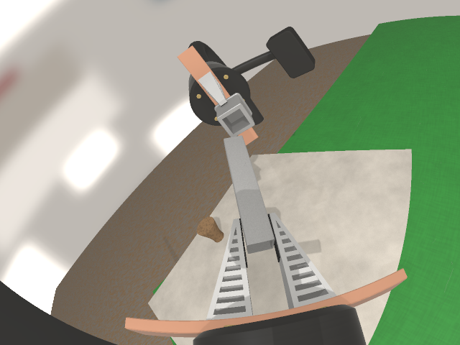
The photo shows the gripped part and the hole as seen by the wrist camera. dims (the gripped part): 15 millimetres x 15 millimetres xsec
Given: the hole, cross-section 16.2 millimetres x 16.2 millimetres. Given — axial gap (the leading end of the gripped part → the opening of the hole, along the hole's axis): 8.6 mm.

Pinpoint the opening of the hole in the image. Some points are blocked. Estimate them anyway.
(236, 121)
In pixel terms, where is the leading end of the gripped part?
(233, 144)
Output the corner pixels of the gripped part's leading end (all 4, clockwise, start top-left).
(223, 138), (242, 135), (243, 149), (225, 152)
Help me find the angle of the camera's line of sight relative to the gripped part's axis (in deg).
42 degrees
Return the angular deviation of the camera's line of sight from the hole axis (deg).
26 degrees
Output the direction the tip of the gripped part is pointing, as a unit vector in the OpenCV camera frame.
[-0.16, -0.74, 0.65]
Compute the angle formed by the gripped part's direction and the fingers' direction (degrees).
10 degrees
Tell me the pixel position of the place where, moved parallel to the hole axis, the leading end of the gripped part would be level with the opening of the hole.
(232, 138)
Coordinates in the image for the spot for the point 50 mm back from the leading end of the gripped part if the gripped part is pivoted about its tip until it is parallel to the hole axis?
(241, 188)
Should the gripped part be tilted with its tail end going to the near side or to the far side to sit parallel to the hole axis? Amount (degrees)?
Near side, 10 degrees
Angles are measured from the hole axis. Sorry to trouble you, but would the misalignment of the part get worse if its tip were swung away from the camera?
No
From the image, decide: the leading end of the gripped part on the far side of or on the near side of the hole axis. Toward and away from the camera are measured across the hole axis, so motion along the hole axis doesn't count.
Far side
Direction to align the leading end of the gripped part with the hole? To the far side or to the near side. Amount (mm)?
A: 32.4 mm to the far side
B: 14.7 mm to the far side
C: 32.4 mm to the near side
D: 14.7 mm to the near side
D
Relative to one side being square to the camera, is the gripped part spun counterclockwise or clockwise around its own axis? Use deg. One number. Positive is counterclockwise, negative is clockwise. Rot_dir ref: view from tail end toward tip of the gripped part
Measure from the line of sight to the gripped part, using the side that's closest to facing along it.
-5
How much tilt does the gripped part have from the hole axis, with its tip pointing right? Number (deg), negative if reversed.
-3
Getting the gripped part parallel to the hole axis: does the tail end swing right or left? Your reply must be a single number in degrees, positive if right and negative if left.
-3
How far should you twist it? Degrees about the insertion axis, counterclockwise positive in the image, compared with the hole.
+25
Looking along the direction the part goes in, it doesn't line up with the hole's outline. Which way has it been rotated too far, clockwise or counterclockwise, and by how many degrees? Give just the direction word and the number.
clockwise 25
